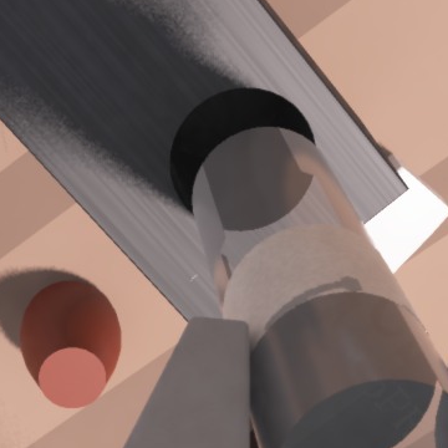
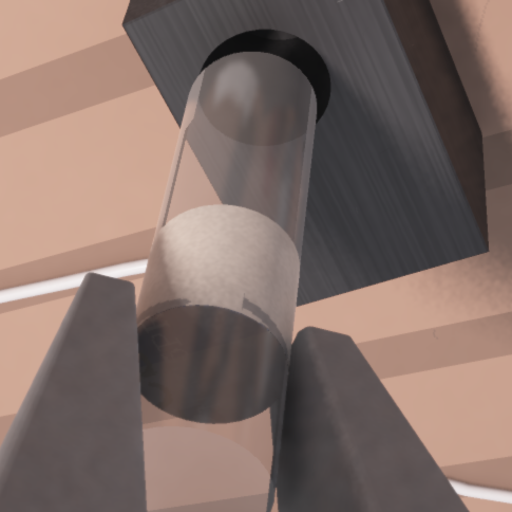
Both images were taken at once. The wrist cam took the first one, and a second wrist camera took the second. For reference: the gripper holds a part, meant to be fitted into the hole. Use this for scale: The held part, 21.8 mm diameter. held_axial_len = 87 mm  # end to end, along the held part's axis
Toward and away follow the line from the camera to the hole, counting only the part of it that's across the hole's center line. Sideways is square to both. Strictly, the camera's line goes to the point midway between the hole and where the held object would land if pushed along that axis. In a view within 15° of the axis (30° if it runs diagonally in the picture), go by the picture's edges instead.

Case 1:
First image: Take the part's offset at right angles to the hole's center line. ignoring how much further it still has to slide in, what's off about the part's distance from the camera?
it's too far

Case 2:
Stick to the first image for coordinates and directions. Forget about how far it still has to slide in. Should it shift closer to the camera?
Yes

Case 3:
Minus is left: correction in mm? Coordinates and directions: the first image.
-0.7 mm

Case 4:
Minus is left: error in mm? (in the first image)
0.7 mm

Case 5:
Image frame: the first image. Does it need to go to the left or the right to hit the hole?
left
